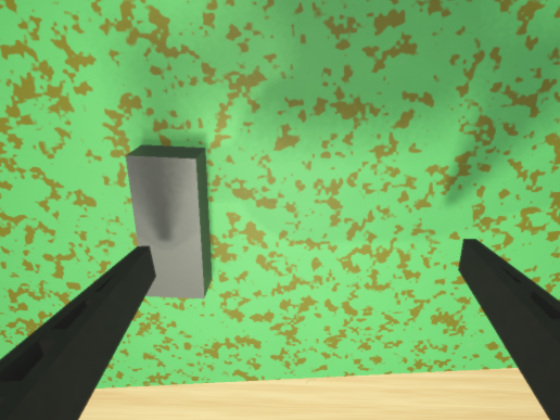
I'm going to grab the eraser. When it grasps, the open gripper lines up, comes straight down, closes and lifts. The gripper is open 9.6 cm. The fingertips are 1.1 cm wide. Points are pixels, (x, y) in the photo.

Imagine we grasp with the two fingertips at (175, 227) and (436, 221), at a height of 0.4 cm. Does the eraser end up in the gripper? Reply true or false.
false
